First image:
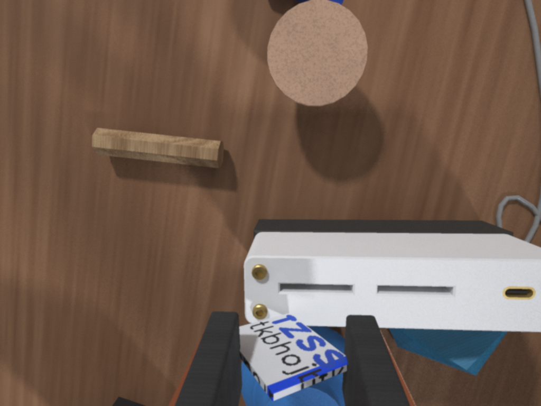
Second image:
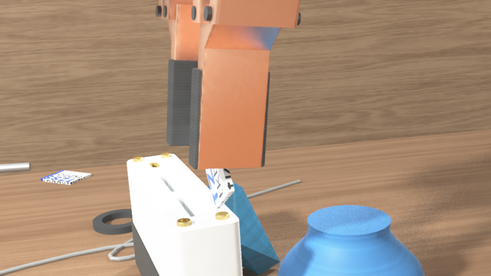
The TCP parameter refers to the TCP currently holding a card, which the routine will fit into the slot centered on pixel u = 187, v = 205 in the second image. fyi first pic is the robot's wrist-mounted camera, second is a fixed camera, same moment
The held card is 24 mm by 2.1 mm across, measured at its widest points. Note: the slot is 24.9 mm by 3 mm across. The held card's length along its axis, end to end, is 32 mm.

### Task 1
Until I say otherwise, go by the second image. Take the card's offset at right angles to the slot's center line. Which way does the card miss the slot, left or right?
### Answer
right
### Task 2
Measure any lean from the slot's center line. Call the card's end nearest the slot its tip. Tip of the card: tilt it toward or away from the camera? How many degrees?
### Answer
Away, 31°
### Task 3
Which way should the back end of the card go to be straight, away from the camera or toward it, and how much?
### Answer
Toward the camera, 31 degrees.
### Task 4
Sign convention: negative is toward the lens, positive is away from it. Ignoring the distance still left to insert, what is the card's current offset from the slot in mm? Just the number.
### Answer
-16.3
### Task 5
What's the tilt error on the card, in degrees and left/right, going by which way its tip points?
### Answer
10° right
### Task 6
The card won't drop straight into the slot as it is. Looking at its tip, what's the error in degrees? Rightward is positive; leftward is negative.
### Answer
+10°
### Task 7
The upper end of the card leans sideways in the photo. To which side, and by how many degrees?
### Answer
Left, 10°
